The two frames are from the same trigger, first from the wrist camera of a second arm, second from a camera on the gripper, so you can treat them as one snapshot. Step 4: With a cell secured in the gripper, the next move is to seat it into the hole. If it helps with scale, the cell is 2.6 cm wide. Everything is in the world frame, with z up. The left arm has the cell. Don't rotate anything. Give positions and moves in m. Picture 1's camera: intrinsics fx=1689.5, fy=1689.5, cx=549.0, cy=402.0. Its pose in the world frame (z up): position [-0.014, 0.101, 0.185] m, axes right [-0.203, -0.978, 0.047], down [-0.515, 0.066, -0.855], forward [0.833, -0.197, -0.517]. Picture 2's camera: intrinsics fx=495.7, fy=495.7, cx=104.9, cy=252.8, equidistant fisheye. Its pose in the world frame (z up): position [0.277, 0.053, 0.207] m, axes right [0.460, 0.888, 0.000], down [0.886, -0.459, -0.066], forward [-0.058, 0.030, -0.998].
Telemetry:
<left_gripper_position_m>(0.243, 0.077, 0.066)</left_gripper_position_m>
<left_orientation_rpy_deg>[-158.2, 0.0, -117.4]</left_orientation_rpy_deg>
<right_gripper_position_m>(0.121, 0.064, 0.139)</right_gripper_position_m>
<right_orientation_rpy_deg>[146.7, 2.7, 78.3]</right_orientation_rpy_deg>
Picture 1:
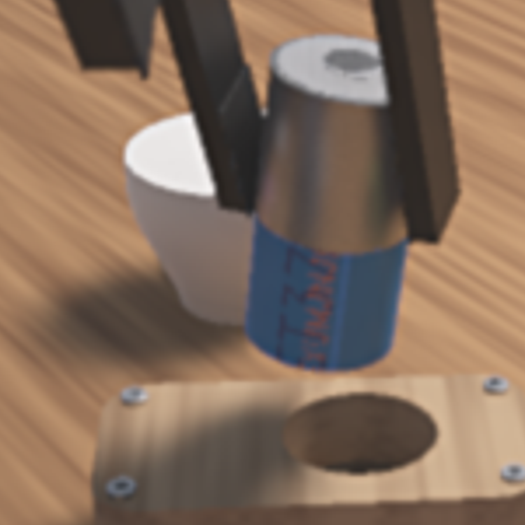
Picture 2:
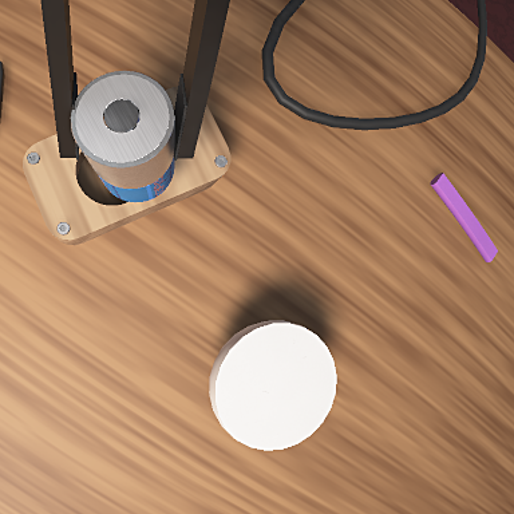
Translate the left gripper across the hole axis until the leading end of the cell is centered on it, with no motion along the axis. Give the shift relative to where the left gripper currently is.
(-0.006, -0.006, 0.000)
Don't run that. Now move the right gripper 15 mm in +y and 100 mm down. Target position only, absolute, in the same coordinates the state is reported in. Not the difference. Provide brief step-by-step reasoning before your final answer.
Now at (0.121, 0.064, 0.139)
Move by (0.000, 0.015, -0.100)
x: 0.121 + 0.000 = 0.121
y: 0.064 + 0.015 = 0.079
z: 0.139 - 0.100 = 0.039
=> (0.121, 0.079, 0.039)
